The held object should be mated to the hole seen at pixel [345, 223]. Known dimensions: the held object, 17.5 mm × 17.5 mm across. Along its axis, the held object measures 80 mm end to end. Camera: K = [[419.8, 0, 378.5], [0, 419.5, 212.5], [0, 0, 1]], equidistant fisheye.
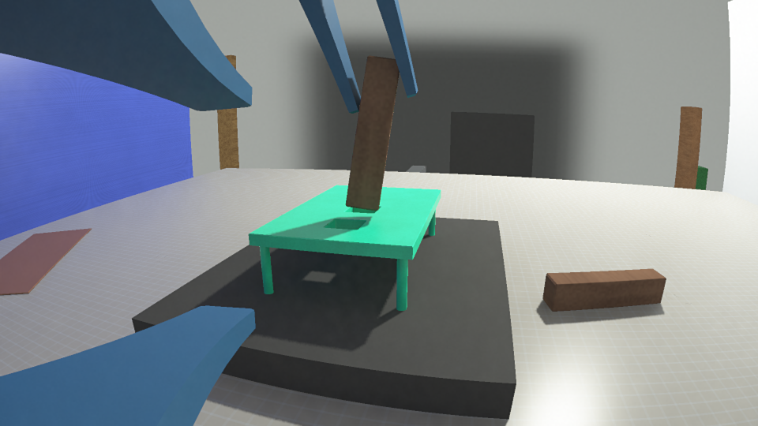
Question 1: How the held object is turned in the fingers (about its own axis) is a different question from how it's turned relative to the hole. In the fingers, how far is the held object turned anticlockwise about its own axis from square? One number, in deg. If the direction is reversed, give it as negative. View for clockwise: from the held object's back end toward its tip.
+10.7

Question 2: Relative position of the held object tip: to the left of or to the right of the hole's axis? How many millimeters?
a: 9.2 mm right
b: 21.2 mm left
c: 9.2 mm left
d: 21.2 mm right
a

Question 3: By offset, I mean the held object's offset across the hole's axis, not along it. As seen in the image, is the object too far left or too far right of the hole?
Too far right

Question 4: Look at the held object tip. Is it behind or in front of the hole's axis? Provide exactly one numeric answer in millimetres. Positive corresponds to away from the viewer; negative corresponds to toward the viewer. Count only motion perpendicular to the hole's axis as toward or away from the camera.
+10.4

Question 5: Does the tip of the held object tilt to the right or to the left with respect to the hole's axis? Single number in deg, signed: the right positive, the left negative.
-8.9

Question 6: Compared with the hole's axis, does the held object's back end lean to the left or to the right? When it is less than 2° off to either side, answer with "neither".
right

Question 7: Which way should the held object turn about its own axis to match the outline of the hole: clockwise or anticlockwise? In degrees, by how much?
clockwise, 11.7°

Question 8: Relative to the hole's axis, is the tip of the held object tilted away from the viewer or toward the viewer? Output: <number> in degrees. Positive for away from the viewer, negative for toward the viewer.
-5.3

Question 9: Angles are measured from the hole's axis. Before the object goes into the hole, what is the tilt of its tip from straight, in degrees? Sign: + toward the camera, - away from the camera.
+5.3°
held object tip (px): (362, 207)
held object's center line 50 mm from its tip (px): (376, 114)
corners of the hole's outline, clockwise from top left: (323, 227), (335, 218), (366, 220), (357, 229)
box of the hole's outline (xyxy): [323, 218, 366, 229]
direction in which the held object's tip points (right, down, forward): [-0.15, 0.98, 0.15]
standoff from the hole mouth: 6.4 mm
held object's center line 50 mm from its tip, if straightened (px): (361, 113)
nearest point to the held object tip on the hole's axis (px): (345, 211)
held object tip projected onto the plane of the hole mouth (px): (362, 218)
